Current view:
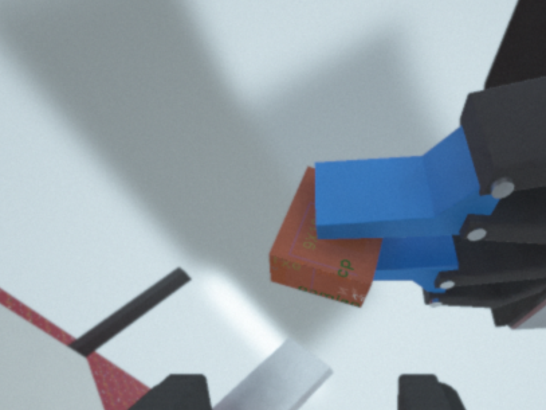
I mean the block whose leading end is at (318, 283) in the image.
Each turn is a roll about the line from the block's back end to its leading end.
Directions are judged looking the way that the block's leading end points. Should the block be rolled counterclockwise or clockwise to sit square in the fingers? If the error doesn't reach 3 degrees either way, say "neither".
clockwise
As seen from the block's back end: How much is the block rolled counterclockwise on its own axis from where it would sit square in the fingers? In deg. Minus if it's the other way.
9
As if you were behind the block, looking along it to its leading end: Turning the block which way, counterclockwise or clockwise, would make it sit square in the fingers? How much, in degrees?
clockwise, 9 degrees
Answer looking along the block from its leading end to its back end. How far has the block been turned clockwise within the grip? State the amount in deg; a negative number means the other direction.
9
